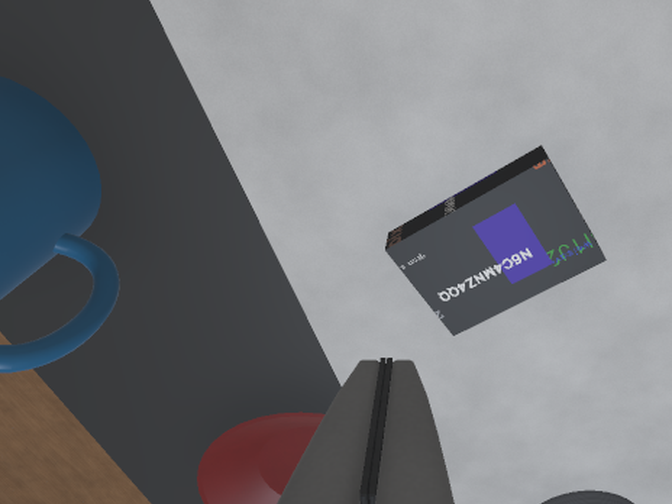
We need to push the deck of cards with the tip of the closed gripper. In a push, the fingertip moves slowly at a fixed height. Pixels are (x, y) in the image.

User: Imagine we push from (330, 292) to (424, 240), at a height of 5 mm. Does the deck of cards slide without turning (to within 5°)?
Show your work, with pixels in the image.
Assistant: In the image, it goes mostly right.
The center of mass is at (494, 246). Projected to the push's height, it's at (494, 241).
The push's line passes above the center of mass.
Pushing right, above the center of mass, turns it clockwise.
Answer: No.
